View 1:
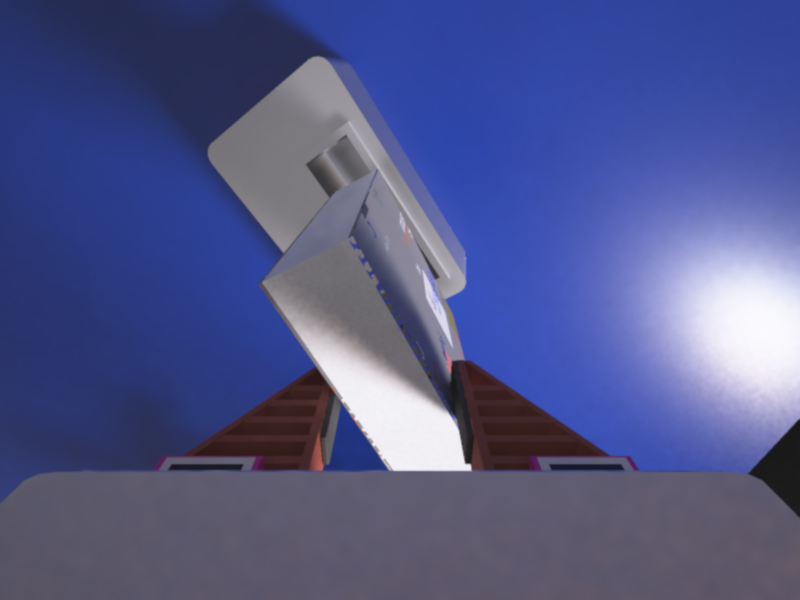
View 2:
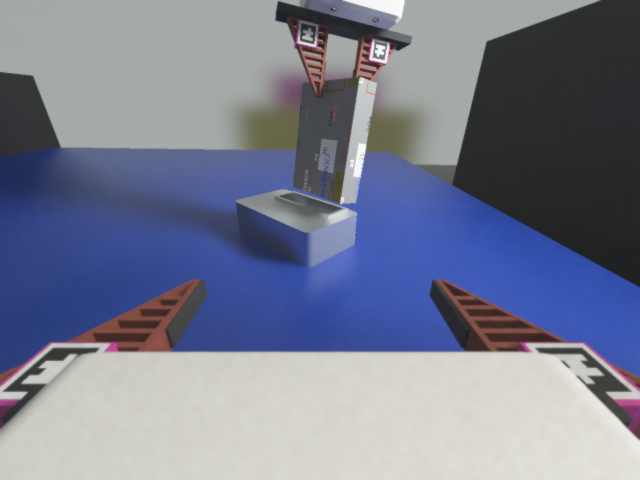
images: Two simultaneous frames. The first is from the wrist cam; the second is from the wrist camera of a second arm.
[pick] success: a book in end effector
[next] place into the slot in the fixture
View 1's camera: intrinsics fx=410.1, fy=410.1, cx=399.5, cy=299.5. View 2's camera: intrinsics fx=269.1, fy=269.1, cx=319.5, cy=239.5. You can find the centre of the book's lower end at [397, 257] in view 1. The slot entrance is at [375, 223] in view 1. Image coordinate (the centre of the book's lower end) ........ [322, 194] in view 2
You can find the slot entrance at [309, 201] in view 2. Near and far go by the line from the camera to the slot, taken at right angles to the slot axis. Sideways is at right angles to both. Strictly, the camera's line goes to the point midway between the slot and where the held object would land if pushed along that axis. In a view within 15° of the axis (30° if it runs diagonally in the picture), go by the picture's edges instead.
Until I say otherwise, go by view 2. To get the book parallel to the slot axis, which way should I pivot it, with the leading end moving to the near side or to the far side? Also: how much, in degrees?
6.2 deg to the far side
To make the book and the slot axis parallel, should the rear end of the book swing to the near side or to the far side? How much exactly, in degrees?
6.2 deg to the near side
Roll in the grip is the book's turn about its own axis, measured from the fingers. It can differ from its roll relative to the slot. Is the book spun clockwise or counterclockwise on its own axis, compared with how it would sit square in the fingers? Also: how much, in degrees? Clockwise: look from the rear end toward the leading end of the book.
27.0 deg counterclockwise
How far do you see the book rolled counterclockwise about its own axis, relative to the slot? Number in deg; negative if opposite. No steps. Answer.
-6.2
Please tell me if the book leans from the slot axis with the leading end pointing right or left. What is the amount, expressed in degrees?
6.3 deg left
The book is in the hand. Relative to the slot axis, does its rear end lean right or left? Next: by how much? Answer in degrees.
6.3 deg right
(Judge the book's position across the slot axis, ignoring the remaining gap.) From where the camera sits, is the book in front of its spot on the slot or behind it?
in front
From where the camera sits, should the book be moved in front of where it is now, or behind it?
behind
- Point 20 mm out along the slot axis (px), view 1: [367, 239]
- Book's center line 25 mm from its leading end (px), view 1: [396, 278]
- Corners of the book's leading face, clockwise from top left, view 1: [333, 192], [378, 168], [452, 314], [412, 332]
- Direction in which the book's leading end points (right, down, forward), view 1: [0.00, -0.42, 0.91]
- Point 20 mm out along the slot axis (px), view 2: [309, 183]
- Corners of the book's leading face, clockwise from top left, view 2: [292, 187], [308, 187], [355, 203], [340, 204]
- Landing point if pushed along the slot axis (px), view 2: [321, 204]
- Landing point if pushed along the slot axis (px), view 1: [400, 248]
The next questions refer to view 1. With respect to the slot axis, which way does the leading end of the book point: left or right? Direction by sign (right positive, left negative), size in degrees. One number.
-4.9
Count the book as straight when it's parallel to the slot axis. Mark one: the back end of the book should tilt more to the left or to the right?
left
